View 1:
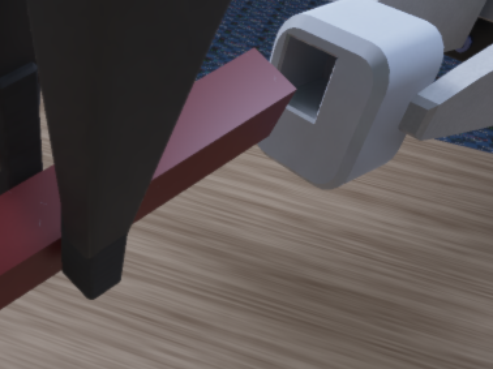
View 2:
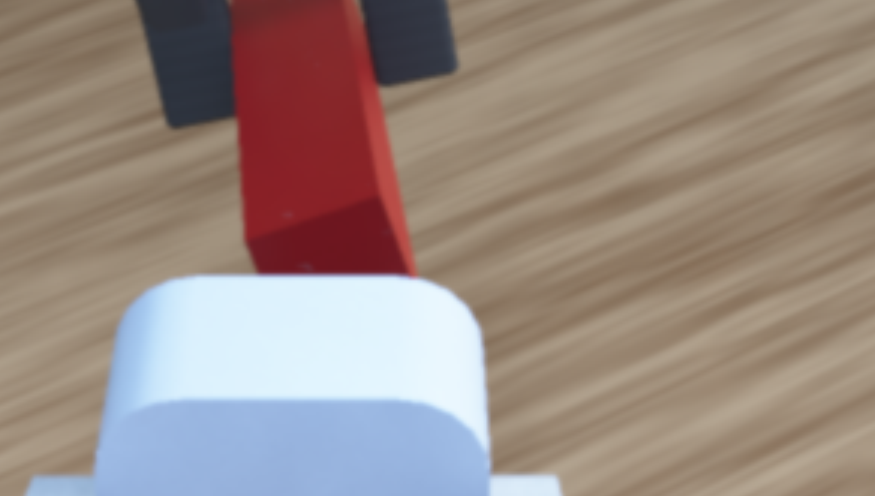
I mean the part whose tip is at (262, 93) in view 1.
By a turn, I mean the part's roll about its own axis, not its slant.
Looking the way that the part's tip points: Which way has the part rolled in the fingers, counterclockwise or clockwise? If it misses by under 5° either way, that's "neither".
Clockwise
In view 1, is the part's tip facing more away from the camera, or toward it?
Away
